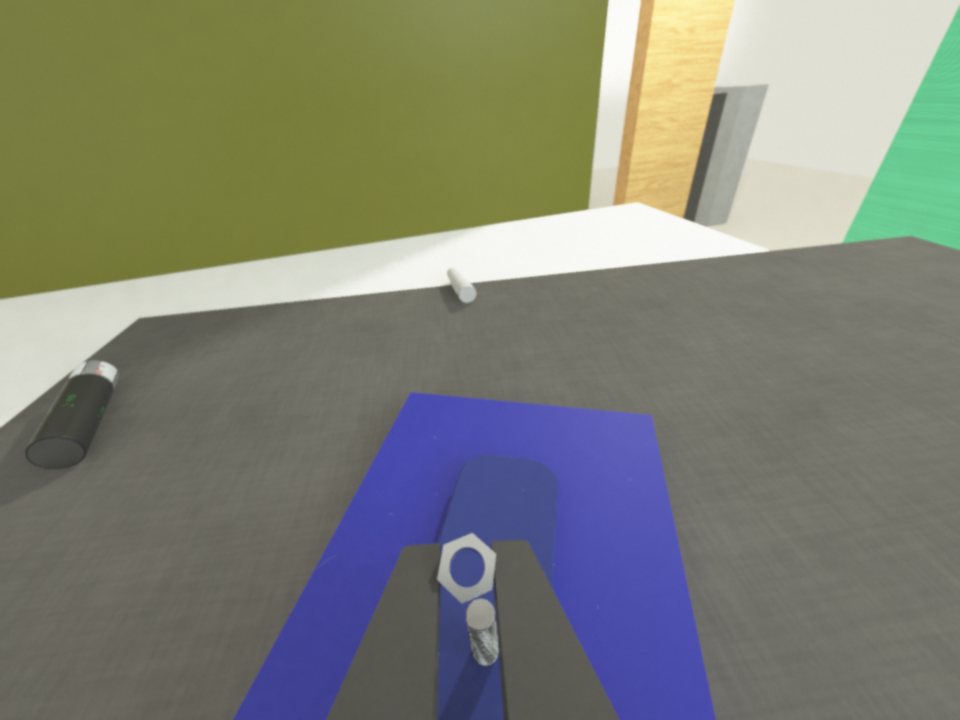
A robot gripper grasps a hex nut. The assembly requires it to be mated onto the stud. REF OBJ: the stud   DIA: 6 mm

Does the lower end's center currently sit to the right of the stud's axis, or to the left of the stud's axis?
left
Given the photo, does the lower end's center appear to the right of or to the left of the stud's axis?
left
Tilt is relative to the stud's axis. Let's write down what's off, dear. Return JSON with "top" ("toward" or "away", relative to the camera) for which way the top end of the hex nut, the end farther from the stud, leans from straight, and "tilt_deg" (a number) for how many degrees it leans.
{"top": "toward", "tilt_deg": 21}
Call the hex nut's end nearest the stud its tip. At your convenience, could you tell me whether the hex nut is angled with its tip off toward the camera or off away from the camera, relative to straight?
Away
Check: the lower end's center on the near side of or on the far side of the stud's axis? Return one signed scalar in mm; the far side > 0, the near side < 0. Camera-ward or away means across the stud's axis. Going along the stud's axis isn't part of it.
3
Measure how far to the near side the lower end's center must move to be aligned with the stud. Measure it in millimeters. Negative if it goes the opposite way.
3
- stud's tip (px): (480, 613)
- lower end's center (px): (467, 569)
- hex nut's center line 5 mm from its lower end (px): (467, 566)
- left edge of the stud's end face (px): (466, 617)
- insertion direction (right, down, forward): [0.06, 0.81, 0.58]
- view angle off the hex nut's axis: 5°
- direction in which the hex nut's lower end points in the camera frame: [-0.03, 0.55, 0.83]
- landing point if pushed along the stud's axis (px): (472, 598)
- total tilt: 21°
